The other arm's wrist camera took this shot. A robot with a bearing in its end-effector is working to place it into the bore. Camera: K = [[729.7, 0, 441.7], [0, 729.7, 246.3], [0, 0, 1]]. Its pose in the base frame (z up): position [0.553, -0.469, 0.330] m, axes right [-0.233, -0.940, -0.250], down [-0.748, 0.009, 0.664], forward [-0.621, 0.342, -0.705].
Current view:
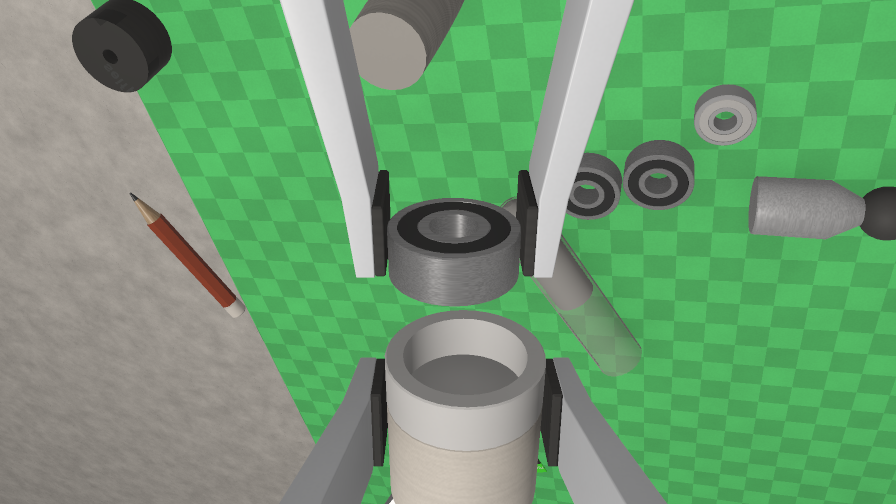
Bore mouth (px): (465, 354)
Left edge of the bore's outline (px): (403, 353)
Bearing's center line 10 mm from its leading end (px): (453, 232)
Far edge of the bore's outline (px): (465, 318)
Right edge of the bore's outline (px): (527, 355)
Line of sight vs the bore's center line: 53°
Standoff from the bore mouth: 22.8 mm
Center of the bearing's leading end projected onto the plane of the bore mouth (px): (452, 350)
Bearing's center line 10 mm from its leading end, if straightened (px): (453, 232)

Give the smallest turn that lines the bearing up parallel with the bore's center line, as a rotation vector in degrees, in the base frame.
[0, 0, 0]

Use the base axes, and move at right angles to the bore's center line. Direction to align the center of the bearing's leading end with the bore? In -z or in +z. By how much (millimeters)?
+z, 0.8 mm

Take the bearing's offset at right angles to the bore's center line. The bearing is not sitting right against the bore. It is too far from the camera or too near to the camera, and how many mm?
Too far from the camera, by 1.5 mm.

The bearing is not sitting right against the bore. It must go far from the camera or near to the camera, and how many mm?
Near to the camera, by 1.5 mm.

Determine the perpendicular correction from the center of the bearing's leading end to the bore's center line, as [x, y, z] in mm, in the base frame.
[-0.4, -3.3, 0.8]
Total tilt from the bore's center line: 0°
